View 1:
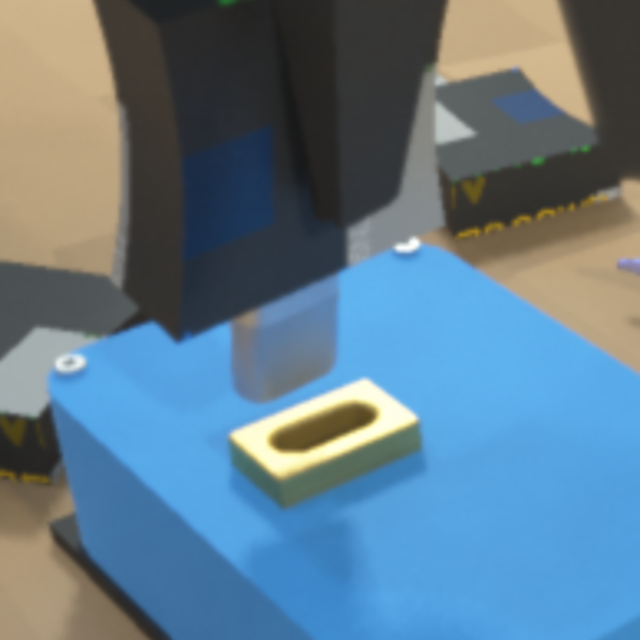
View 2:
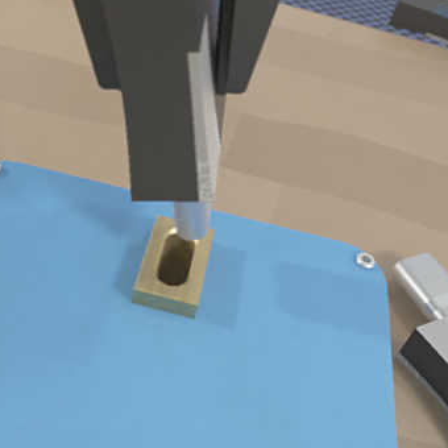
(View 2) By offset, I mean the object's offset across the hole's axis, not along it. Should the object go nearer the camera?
Yes
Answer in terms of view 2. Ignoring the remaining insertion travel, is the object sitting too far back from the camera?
Yes.
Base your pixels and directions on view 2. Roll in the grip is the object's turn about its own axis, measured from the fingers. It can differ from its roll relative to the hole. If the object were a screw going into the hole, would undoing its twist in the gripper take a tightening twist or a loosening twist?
It would take a loosening twist of 6.5 degrees.
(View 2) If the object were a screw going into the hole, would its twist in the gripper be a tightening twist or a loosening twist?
It would be a tightening twist of 6.5 degrees.
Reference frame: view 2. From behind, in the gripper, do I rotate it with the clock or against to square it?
against
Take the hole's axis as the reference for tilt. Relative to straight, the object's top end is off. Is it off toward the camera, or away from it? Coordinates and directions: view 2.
away
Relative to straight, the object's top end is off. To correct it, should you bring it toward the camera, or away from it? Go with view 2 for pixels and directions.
toward
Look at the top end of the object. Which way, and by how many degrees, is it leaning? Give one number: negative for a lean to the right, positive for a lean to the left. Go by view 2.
+13.8°
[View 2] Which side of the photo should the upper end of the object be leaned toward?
The right.
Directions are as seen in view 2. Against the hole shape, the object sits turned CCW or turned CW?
CCW
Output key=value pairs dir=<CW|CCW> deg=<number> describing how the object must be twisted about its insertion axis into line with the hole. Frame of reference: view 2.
dir=CW deg=4.4
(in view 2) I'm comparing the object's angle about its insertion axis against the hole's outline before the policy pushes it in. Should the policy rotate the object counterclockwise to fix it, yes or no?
No.
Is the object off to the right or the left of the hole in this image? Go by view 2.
The right
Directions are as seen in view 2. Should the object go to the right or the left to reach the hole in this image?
The left
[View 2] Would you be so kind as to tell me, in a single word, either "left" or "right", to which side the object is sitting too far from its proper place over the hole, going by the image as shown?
right
